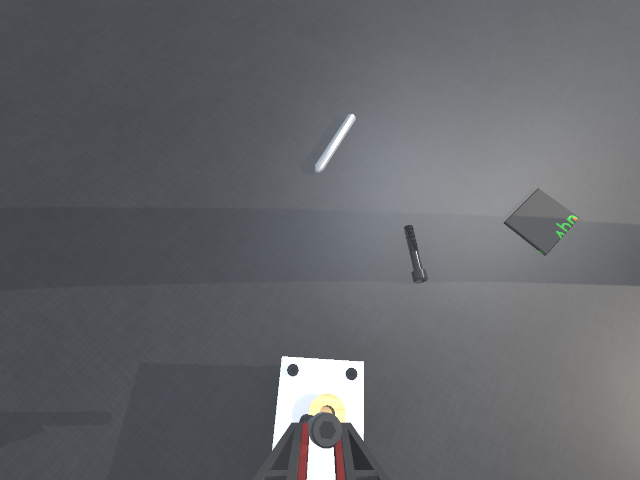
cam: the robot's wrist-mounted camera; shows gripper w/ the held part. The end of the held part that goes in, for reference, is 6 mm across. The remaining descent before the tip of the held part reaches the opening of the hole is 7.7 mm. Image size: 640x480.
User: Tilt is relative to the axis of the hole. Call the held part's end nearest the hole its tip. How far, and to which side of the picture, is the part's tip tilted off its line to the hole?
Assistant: 10° to the left
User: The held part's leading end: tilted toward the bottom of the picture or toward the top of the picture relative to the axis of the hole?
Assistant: Up
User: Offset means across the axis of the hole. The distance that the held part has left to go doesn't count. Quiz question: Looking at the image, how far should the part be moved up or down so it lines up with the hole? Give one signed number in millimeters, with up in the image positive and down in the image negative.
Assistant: +3.0 mm
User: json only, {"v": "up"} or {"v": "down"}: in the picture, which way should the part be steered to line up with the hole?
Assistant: {"v": "up"}
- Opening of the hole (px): (327, 414)
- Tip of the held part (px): (306, 422)
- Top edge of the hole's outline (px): (327, 405)
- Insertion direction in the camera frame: [-0.02, 0.46, 0.89]
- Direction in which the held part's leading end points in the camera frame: [-0.20, 0.41, 0.89]
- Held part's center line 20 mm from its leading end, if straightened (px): (305, 423)
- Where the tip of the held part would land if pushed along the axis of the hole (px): (306, 422)
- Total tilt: 10 deg
